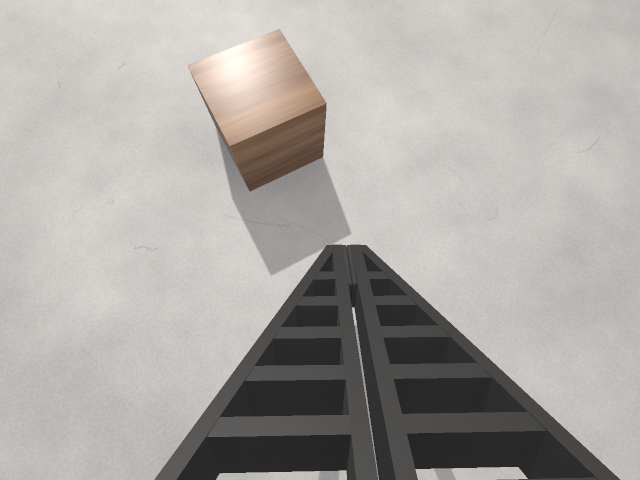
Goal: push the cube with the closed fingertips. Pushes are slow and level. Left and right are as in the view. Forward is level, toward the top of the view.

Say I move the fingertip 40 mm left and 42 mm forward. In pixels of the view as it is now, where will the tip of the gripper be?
(230, 139)

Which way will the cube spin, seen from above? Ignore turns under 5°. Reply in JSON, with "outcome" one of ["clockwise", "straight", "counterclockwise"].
{"outcome": "clockwise"}

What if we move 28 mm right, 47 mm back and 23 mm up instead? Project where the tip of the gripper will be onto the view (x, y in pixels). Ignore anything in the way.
(491, 443)

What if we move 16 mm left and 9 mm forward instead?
(295, 229)
